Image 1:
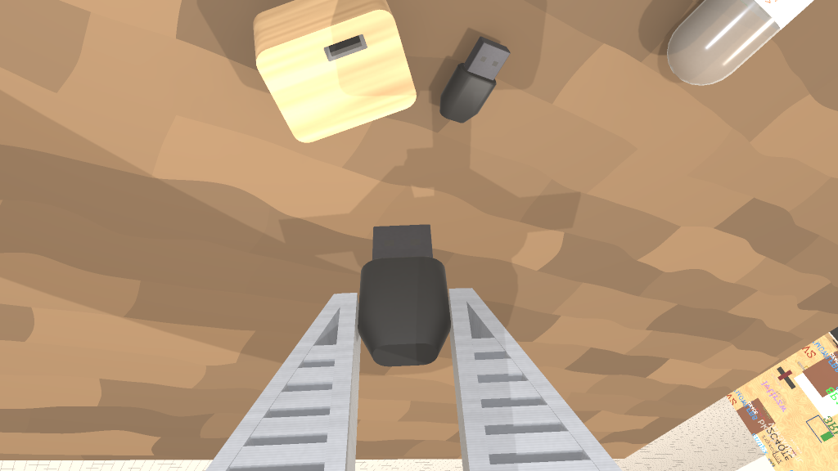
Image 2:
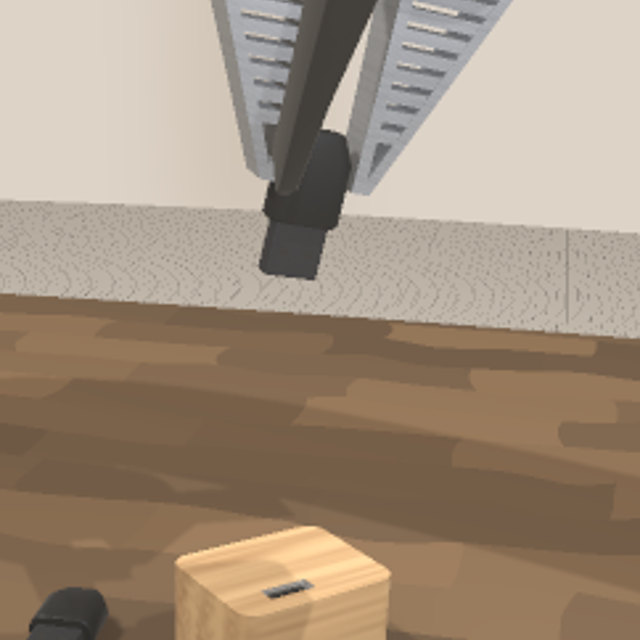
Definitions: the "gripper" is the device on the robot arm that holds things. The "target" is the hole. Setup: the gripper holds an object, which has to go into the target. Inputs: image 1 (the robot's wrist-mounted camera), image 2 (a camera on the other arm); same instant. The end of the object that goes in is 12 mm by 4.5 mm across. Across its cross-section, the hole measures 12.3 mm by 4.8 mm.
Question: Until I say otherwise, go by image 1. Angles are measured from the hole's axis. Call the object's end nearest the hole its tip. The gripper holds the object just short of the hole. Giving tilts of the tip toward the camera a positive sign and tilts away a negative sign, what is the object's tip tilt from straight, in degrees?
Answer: -8°
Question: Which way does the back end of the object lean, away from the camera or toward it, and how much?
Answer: Toward the camera, 8 degrees.
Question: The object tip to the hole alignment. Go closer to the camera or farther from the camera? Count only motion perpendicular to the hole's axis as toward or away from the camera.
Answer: Closer
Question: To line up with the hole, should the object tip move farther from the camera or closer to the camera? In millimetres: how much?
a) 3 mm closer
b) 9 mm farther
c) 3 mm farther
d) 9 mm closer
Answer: a
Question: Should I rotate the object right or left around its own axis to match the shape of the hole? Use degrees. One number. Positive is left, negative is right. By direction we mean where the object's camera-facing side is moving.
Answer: 14
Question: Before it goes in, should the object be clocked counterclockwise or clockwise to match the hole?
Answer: counterclockwise
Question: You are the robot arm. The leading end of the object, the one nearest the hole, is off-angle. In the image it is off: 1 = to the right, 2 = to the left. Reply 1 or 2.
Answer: 1
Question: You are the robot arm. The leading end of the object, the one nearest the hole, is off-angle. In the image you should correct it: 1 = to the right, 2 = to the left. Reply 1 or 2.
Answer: 2
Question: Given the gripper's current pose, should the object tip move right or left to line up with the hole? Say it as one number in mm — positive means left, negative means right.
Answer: 1
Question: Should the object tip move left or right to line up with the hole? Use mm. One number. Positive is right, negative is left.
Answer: -1
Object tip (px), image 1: (402, 232)
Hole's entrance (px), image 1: (345, 48)
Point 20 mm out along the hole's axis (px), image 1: (356, 84)
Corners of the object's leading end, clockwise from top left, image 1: (373, 225), (430, 223), (430, 239), (374, 241)
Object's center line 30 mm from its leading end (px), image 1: (405, 346)
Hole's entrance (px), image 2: (288, 589)
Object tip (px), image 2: (286, 274)
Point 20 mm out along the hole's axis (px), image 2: (291, 509)
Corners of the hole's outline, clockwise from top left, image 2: (260, 591), (304, 578), (316, 587), (271, 599)
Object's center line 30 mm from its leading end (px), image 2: (318, 139)
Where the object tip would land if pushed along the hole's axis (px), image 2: (279, 583)
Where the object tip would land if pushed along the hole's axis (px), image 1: (350, 57)
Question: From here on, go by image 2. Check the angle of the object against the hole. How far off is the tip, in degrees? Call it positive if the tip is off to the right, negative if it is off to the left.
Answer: -13°
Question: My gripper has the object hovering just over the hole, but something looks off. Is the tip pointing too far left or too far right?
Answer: Too far left.
